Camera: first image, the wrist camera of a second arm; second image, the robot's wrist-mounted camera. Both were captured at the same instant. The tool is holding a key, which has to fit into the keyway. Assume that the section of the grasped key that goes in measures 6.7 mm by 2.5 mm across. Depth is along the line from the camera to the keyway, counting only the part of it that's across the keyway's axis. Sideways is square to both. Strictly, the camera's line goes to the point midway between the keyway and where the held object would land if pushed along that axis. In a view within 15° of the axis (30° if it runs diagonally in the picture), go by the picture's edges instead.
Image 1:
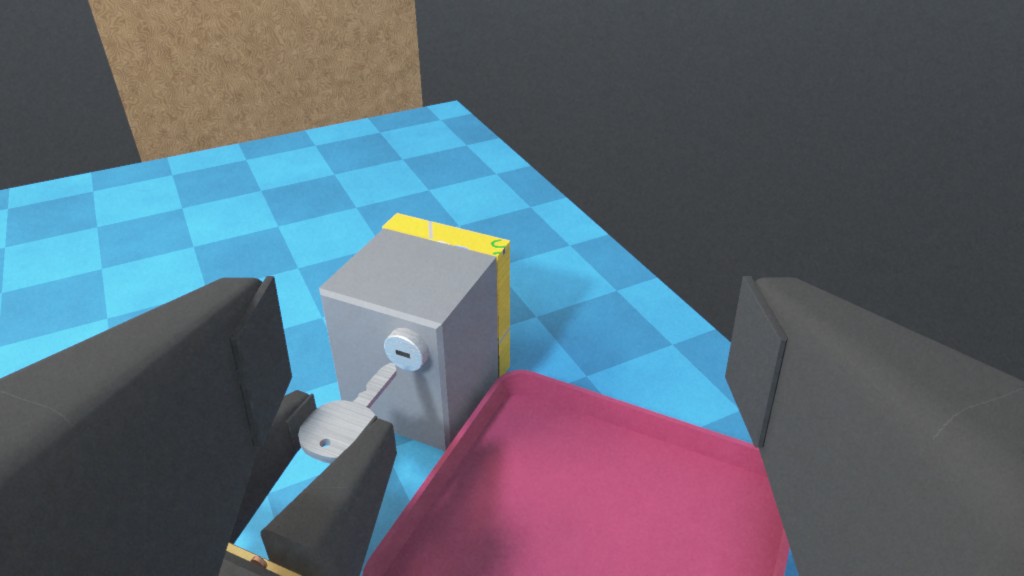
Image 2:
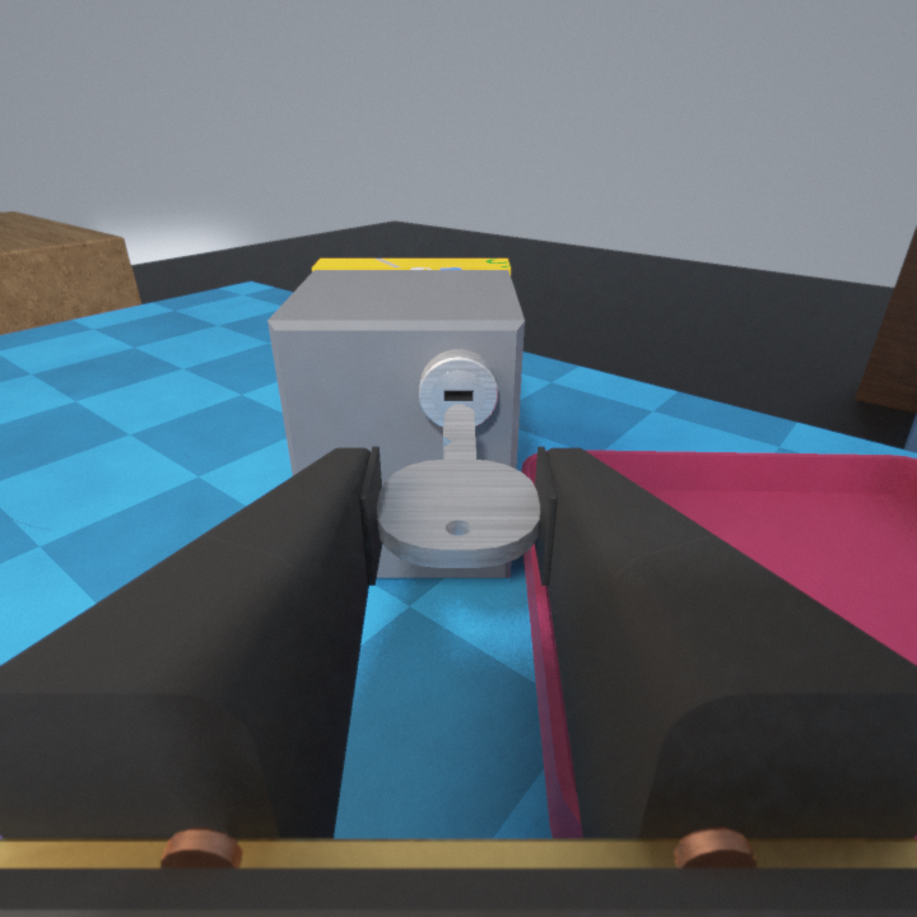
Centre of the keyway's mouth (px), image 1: [402, 354]
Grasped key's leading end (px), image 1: [393, 365]
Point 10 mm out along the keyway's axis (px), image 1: [390, 369]
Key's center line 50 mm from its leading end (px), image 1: [319, 453]
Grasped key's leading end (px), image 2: [458, 409]
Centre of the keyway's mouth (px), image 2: [458, 395]
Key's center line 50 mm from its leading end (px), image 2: [458, 552]
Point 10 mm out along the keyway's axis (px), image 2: [458, 414]
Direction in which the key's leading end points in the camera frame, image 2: [0.00, -0.50, 0.87]
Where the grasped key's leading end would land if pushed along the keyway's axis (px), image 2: [458, 395]
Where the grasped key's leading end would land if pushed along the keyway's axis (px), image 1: [402, 354]

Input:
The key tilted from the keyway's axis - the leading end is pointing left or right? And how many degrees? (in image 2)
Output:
0°

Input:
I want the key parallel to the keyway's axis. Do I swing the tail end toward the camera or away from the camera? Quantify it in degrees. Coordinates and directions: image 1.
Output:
0°
